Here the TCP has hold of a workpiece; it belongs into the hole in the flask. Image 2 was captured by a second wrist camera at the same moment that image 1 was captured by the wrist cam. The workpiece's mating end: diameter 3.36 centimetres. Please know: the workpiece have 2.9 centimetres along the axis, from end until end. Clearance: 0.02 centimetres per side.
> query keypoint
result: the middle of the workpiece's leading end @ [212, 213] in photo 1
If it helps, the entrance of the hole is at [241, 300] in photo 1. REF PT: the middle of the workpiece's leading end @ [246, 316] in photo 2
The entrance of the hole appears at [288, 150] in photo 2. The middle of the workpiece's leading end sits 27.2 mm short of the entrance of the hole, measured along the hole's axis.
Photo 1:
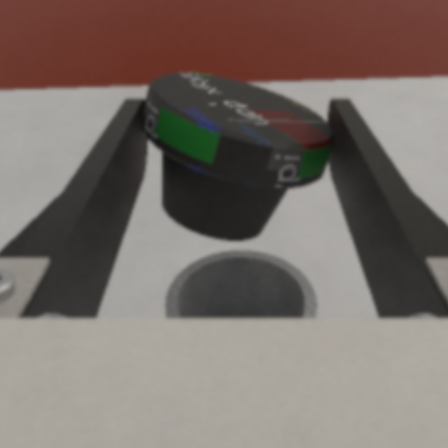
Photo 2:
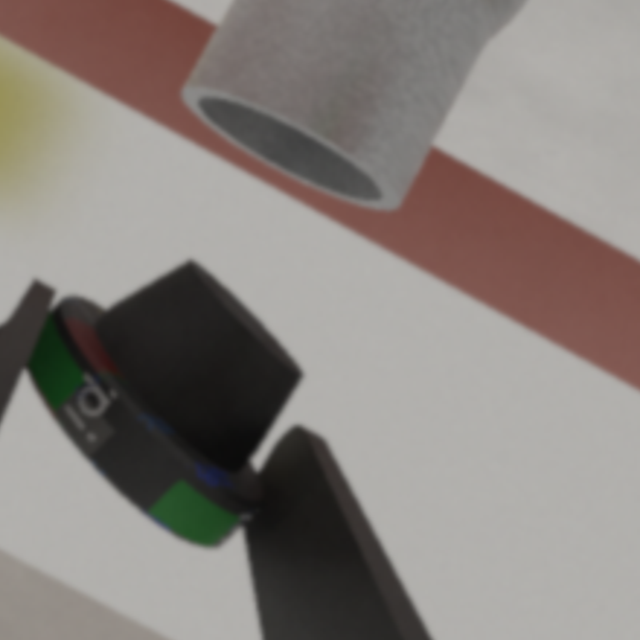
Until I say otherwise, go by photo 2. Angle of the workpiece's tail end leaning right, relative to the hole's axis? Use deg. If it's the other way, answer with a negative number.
-17
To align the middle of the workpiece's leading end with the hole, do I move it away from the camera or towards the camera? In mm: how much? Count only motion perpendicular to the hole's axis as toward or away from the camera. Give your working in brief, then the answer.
Photo 2: leading end at [246, 316], hole at [288, 150]
Photo 1: leading end at [212, 213], hole at [241, 300]
Let g be the gap along the axis, d the offset away from photo 2's camera, and s the offset to the right in photo 2
s ≈ 7.0 mm
In photo 2 it looks 26.9 mm out along the axis: 0.98 g + 0.2 d = 26.9
In photo 1 it looks 20.1 mm out along the axis: 0.74 g + 0.66 d - 0.12 s = 20.1
Solving: g = 27.2 mm, d = 1.2 mm
Final answer: 1.2 mm towards
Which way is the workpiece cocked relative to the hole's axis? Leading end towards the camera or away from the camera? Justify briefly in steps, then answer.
If it were straight, the workpiece would be seen about 88° from end-on
It's seen about 95° from end-on
Its tail end leans 95 - 88 = 7° away from the camera, so its leading end points towards the camera
Final answer: towards
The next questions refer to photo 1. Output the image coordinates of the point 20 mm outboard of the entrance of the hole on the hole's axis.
[241, 237]
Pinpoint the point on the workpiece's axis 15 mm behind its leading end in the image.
[228, 158]
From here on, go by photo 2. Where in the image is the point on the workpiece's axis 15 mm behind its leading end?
[181, 380]
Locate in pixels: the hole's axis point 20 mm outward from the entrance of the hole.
[230, 256]
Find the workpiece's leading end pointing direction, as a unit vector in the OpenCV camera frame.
[0.70, -0.70, -0.09]
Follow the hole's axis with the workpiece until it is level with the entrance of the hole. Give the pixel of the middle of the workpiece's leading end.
[325, 171]
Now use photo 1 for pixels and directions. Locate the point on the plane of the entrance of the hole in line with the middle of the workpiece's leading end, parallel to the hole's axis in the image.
[214, 299]
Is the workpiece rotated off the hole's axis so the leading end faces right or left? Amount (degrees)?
15° left
